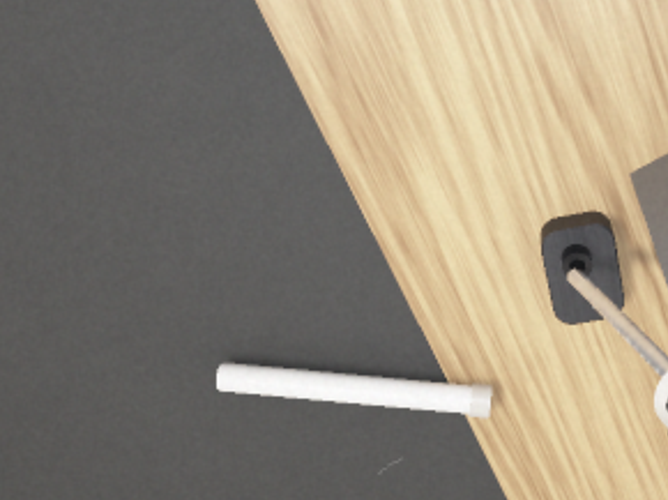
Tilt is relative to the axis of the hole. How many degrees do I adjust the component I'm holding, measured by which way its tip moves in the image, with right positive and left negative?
17.5°

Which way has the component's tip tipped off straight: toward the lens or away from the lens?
Away from the lens, by 1.7°.

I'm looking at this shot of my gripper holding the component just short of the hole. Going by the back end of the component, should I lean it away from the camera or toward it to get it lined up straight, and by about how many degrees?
Away from the camera, 1.7°

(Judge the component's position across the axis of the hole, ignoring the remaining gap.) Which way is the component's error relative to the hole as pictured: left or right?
Left

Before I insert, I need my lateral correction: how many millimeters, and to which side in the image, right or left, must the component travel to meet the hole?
1 mm, right
